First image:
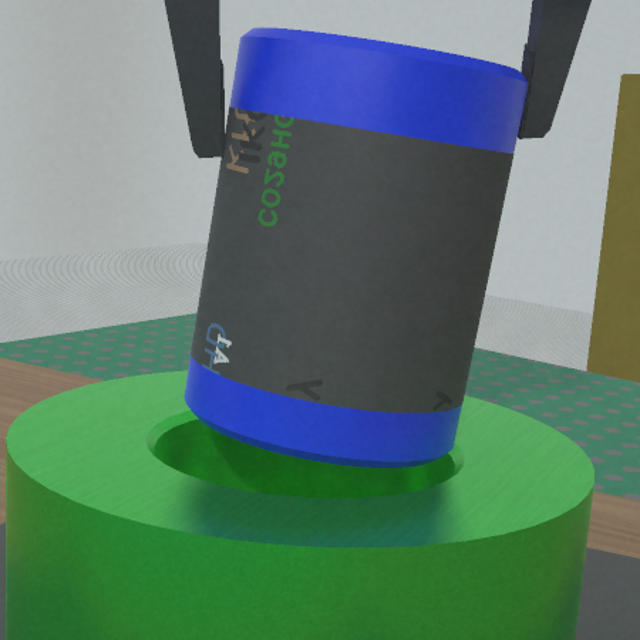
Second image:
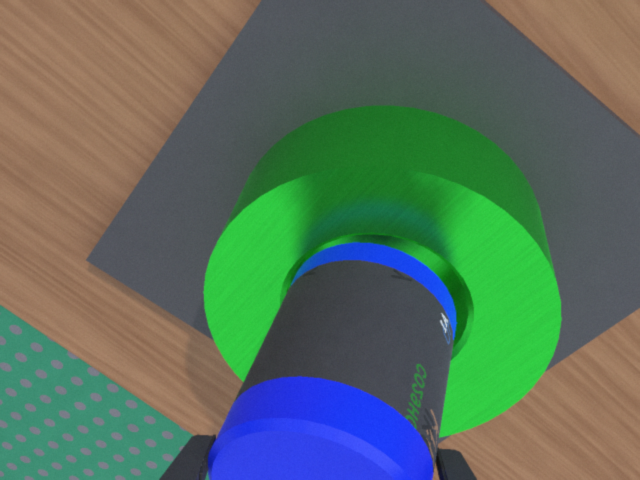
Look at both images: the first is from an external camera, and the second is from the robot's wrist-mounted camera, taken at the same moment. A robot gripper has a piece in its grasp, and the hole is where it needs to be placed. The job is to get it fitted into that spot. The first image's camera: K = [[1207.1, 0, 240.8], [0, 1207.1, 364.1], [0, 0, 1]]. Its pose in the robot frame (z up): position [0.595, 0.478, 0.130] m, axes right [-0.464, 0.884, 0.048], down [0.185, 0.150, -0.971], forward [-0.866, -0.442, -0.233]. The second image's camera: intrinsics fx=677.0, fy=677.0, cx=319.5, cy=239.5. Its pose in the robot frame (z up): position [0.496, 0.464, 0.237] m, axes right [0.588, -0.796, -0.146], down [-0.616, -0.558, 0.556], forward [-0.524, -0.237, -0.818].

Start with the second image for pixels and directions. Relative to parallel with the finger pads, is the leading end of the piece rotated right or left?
right
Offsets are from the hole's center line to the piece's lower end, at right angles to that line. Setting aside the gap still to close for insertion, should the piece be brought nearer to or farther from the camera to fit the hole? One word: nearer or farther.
farther
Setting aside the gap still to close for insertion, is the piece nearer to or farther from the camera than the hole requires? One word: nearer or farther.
nearer
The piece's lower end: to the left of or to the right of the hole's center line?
left
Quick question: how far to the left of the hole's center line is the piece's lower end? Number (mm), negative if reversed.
+1
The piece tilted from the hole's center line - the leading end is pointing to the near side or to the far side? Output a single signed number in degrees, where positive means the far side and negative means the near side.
-1
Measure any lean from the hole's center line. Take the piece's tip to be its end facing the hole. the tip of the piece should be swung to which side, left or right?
left
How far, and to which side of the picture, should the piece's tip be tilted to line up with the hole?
7° to the left
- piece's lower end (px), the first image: [317, 426]
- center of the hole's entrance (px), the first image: [304, 444]
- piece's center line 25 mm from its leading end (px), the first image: [338, 309]
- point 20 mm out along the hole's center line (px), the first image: [310, 353]
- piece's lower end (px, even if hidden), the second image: [371, 309]
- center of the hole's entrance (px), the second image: [374, 313]
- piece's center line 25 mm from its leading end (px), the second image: [355, 360]
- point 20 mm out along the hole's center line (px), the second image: [370, 353]
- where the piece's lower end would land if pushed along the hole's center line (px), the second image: [373, 297]
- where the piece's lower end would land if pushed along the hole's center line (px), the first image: [315, 454]
